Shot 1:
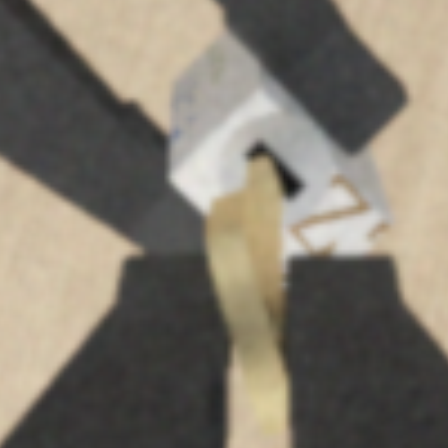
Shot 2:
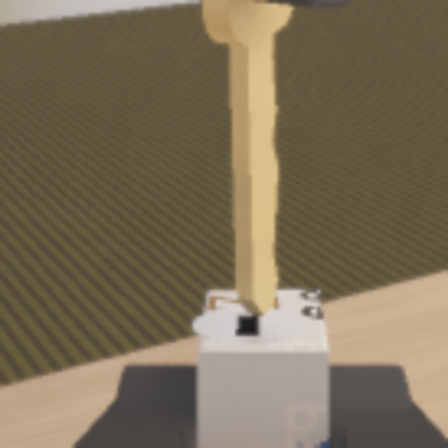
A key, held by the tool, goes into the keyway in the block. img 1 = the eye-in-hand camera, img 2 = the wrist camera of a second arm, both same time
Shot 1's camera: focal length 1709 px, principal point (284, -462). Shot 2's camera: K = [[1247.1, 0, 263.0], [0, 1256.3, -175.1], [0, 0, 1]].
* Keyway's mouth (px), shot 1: (274, 170)
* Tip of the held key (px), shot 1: (267, 185)
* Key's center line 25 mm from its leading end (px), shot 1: (262, 248)
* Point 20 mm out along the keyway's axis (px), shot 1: (284, 239)
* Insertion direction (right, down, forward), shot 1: [-0.06, 0.01, 1.00]
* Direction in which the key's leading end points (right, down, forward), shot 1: [0.01, 0.12, 0.99]
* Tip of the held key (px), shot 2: (259, 310)
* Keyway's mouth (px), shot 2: (248, 325)
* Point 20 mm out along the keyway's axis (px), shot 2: (248, 156)
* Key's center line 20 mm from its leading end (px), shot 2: (255, 147)
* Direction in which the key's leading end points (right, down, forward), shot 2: [0.02, 1.00, 0.07]
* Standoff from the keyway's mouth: 2 mm
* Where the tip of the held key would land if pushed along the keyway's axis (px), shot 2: (259, 324)
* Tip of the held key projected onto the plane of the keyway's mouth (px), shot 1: (267, 179)

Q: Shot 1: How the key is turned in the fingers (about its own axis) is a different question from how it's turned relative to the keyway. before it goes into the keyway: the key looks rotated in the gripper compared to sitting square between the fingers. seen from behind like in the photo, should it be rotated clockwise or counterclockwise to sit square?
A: clockwise

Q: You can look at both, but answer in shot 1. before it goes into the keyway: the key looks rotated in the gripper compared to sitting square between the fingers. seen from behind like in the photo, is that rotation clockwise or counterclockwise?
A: counterclockwise

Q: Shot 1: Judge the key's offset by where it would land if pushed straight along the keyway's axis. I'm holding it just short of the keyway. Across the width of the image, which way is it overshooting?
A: To the left.

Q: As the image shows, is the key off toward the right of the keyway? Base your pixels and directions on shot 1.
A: No

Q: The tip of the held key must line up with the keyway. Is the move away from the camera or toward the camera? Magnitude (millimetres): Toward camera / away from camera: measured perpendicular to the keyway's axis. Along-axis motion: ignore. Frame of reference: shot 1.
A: Toward, 1 mm

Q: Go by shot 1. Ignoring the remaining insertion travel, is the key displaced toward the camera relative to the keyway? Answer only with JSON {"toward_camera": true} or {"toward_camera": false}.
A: {"toward_camera": false}

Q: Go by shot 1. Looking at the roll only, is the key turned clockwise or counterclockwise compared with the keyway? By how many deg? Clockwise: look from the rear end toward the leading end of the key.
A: Clockwise, 26°

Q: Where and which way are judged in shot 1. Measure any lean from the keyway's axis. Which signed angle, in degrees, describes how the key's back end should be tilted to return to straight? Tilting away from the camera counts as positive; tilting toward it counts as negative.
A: +7°

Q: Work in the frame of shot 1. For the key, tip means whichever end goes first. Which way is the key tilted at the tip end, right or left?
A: Right

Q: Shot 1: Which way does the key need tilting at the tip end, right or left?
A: Left

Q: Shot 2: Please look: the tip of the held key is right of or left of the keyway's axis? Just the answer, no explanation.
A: Right

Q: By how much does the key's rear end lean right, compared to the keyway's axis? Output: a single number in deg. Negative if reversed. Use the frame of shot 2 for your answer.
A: -1
